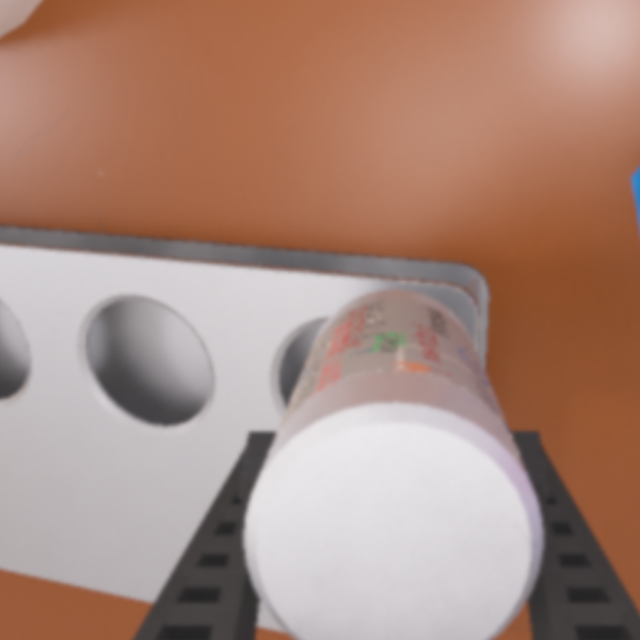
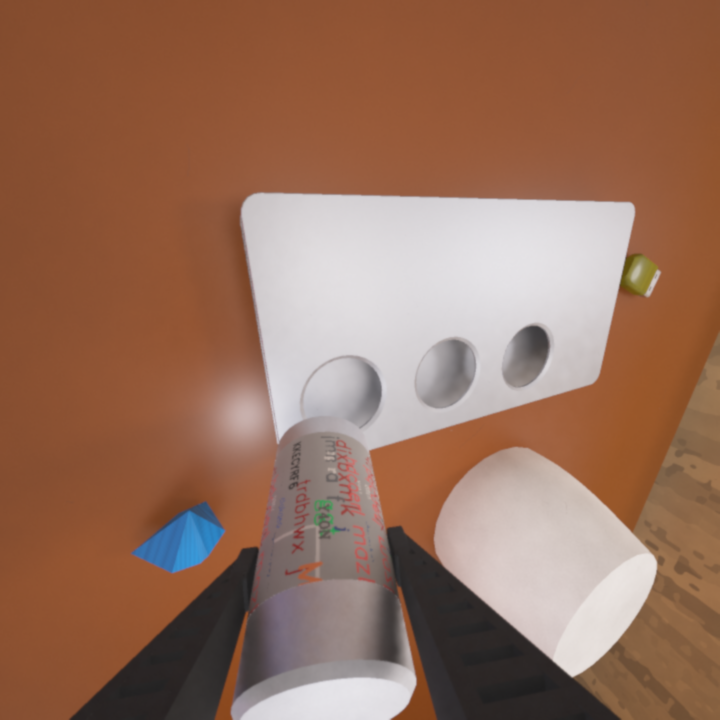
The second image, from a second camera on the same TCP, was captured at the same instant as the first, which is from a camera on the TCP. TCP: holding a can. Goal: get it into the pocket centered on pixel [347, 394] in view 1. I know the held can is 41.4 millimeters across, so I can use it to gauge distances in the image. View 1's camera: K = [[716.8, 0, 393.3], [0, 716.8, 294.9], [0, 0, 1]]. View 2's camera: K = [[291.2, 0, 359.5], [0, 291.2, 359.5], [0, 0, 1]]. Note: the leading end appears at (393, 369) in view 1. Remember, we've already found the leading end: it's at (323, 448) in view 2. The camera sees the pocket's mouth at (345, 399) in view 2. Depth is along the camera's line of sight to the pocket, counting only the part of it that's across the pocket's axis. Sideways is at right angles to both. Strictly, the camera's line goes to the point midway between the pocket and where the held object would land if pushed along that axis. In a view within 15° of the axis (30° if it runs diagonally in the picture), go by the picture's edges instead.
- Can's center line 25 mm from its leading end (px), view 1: (393, 405)
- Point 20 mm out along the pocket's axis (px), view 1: (321, 431)
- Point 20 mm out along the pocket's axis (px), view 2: (360, 416)
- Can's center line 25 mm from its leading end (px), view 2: (323, 494)
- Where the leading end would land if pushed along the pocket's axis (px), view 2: (316, 434)
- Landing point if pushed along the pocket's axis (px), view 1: (406, 348)

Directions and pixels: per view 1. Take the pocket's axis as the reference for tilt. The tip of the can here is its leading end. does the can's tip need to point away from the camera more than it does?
no

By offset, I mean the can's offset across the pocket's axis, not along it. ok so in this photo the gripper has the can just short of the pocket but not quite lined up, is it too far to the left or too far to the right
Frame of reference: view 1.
too far to the right

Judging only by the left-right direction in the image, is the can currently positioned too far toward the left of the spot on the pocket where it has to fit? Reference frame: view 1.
No

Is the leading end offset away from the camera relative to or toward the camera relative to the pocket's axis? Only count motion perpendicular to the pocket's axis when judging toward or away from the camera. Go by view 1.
Toward

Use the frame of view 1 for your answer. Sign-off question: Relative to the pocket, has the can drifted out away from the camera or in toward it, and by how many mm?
In toward the camera, 22 mm

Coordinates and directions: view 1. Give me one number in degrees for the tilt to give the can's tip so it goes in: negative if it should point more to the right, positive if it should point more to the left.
-9°

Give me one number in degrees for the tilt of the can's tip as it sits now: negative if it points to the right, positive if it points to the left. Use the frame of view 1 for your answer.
+9°
